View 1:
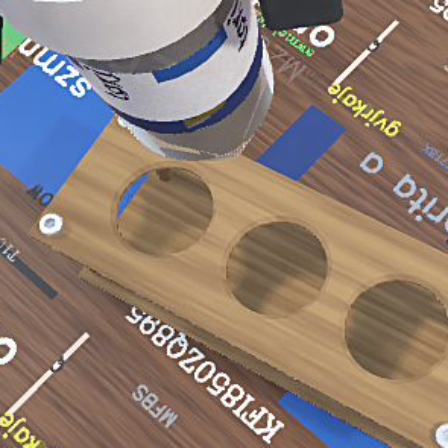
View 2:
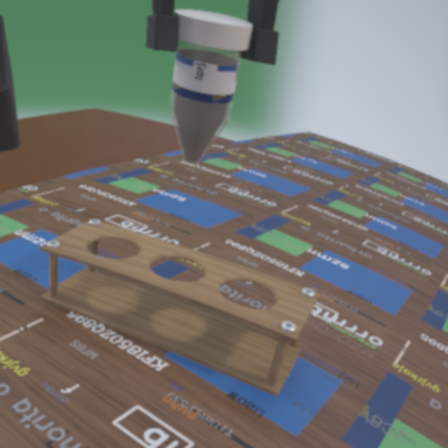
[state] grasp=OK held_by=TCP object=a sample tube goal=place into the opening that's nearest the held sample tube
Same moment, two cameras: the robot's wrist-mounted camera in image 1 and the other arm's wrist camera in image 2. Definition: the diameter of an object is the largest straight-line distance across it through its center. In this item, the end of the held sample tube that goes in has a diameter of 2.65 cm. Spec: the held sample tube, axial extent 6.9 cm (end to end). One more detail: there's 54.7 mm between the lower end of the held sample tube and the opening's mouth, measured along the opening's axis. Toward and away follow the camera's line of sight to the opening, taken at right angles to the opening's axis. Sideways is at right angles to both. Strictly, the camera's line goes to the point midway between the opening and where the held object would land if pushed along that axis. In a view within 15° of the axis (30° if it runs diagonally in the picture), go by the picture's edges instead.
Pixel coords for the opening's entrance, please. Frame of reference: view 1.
[276, 266]
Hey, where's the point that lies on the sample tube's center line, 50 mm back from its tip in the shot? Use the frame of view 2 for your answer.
[207, 59]
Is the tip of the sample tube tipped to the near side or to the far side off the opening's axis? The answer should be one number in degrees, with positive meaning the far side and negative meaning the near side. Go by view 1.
10
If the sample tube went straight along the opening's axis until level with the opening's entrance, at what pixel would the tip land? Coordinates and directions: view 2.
[178, 264]
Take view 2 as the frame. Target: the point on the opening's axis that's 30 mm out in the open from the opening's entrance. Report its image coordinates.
[185, 211]
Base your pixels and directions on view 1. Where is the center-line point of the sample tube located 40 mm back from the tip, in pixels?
[162, 26]
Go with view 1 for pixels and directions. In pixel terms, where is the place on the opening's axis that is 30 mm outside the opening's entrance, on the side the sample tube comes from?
[252, 214]
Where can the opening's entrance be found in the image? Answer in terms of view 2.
[178, 266]
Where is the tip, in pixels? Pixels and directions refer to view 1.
[227, 144]
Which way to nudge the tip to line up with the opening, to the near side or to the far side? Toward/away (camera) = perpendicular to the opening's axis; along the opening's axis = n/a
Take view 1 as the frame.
near side
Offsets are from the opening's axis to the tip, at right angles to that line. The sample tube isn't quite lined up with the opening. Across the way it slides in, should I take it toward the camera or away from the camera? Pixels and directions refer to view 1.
toward
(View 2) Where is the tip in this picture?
[191, 161]
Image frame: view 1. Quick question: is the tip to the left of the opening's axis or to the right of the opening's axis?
right
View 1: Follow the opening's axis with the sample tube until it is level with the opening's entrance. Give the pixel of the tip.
[278, 258]
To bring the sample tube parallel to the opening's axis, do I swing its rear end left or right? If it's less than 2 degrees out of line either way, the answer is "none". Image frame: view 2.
left
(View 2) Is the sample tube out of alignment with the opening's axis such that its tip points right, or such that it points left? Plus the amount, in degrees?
left, 3 degrees
